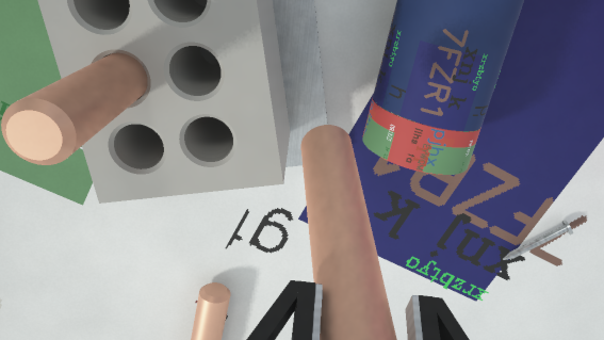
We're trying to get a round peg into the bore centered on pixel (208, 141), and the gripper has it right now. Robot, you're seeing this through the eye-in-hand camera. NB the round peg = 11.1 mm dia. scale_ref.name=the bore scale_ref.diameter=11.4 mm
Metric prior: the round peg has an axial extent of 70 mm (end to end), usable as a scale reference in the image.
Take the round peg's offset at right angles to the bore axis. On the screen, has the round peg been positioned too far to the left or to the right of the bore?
It has been positioned too far to the right.

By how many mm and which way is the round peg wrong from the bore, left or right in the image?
25.5 mm right

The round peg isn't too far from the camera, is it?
No, it isn't.

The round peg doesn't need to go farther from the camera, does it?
Yes, it does.

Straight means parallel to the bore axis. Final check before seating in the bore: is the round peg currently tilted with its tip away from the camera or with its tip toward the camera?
It is tilted with its tip 14° toward the camera.

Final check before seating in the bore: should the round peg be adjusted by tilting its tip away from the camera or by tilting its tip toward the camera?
It should be adjusted by tilting its tip 14° away from the camera.

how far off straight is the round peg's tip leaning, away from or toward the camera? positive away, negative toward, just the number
-14°

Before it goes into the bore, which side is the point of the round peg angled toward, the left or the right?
It's angled toward the left.

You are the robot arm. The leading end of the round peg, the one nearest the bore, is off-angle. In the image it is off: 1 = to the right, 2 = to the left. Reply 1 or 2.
2

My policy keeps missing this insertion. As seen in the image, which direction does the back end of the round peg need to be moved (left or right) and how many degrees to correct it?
Left, 8 degrees
